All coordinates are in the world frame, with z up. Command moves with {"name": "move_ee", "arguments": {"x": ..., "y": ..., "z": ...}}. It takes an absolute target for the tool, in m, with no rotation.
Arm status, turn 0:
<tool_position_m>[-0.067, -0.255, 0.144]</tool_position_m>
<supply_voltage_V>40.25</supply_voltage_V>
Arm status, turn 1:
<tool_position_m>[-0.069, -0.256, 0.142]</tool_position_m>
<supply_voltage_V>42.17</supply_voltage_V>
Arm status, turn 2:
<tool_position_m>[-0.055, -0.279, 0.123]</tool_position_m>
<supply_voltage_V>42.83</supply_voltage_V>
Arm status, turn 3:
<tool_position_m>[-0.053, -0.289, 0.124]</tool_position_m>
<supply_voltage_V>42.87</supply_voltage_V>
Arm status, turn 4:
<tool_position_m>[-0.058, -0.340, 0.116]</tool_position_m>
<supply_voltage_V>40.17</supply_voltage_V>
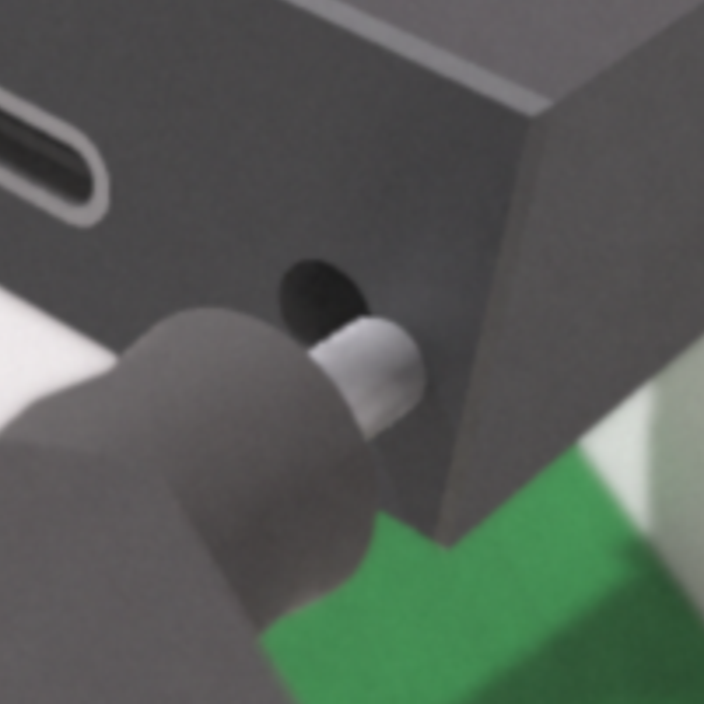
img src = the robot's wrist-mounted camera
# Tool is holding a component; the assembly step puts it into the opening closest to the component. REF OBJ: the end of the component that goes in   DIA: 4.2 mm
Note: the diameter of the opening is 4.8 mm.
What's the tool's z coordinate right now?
0.116
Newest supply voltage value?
40.17 V
